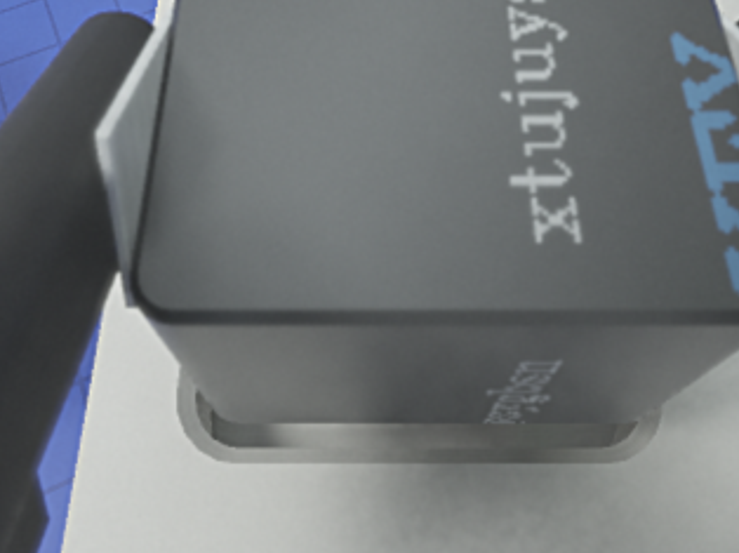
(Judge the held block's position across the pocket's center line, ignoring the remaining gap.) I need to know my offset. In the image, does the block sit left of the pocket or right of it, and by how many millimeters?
Right of it, 1 mm
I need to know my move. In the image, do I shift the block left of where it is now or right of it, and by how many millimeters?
Left of it, 1 mm
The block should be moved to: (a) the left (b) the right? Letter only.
a
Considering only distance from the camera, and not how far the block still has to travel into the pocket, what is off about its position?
It is too close to the camera
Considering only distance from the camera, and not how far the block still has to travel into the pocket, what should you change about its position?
Move it farther from the camera
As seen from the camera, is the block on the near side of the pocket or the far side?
near
